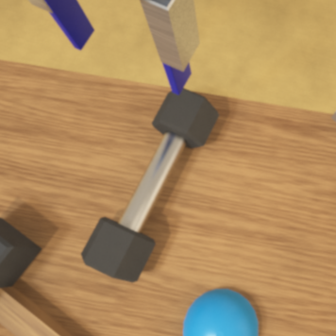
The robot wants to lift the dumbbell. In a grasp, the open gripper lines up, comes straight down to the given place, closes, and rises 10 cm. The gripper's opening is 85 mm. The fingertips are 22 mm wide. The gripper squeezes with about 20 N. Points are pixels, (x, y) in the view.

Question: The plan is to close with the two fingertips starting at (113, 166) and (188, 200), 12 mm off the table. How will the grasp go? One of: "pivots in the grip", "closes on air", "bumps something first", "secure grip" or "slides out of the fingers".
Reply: secure grip
